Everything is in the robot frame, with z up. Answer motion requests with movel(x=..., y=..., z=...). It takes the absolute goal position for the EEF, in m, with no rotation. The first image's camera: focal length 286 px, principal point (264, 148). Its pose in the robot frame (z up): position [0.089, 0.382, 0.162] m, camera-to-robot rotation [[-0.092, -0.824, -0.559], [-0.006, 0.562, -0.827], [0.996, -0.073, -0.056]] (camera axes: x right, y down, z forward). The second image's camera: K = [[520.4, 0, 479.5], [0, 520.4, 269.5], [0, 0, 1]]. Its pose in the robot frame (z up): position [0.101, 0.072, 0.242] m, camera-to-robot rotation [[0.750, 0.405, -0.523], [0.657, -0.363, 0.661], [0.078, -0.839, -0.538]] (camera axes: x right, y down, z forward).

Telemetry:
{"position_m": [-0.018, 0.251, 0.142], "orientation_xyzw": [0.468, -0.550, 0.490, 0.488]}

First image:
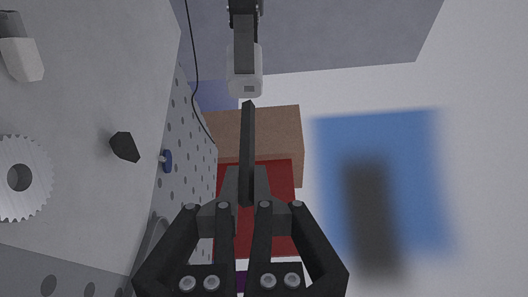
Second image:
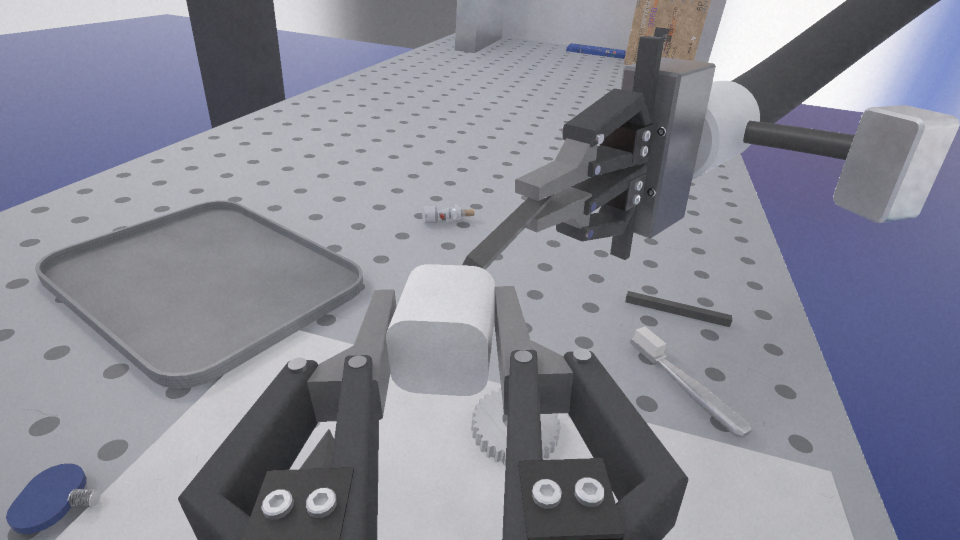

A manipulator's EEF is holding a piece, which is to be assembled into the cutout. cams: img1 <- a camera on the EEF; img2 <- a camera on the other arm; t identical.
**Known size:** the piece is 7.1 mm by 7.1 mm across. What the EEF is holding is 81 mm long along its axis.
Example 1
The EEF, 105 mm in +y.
movel(x=-0.018, y=0.356, z=0.142)
